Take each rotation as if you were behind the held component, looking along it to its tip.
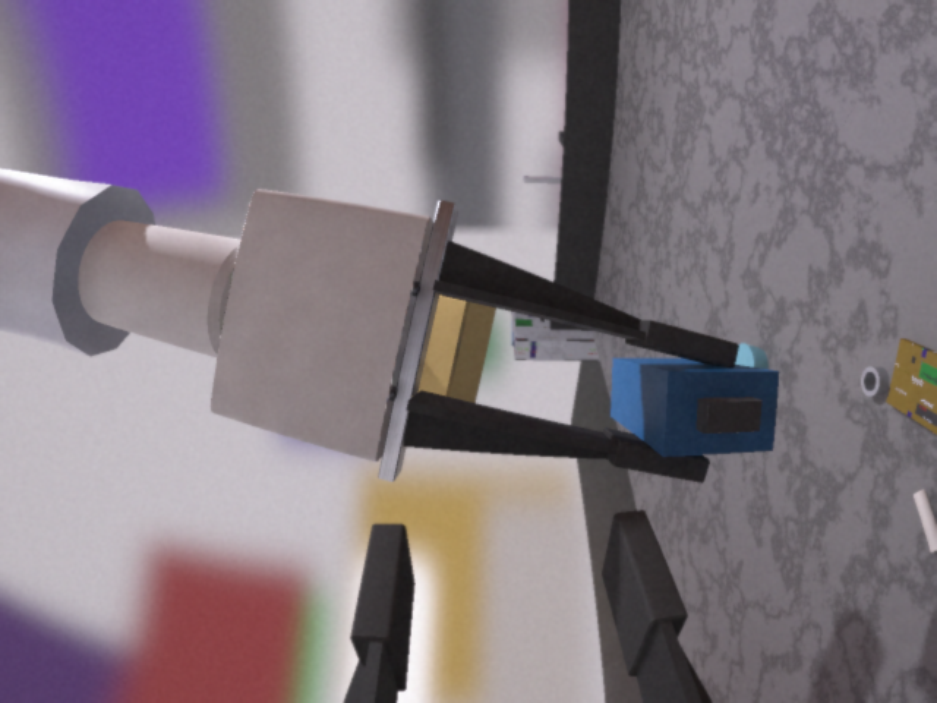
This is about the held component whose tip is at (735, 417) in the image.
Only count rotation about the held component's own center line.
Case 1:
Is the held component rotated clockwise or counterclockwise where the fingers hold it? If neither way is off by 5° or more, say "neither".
clockwise
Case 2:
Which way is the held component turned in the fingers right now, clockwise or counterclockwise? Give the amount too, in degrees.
clockwise, 12°
